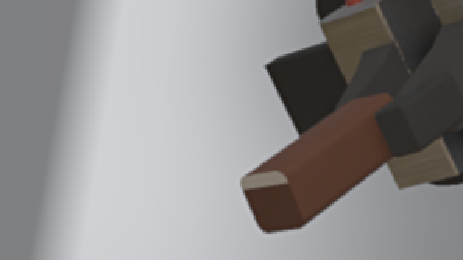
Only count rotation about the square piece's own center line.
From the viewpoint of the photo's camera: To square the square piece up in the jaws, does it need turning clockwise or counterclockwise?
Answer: counterclockwise
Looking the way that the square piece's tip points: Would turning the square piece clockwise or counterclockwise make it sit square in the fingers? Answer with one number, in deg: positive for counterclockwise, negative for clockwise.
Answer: -5
